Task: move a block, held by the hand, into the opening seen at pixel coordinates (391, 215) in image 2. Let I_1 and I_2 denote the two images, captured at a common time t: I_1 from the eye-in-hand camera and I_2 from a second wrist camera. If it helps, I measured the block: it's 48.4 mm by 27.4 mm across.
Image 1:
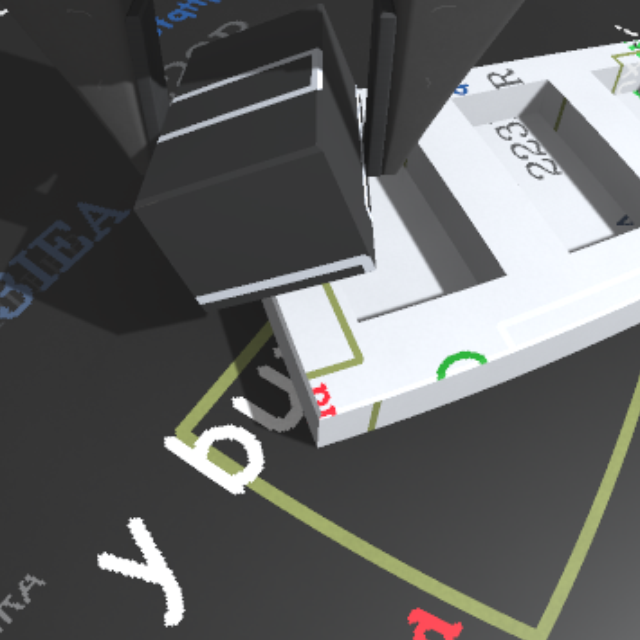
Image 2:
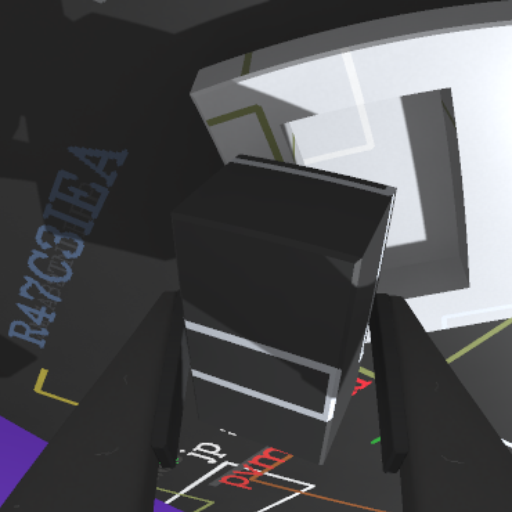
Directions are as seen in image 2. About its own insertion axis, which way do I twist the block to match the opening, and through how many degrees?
Counterclockwise, through 18.8 degrees.
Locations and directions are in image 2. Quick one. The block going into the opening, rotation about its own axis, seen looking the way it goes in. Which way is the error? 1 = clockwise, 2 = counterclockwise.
1
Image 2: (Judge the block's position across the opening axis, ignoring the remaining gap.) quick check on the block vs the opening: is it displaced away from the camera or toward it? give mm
away from the camera, 5.2 mm
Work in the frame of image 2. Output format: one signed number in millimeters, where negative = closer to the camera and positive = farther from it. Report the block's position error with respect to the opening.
5.2
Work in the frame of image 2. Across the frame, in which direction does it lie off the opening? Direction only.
left
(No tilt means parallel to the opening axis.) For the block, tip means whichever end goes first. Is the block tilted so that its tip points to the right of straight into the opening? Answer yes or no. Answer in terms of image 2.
yes
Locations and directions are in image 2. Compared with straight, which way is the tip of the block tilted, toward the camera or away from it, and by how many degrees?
Away from the camera, 12.2°
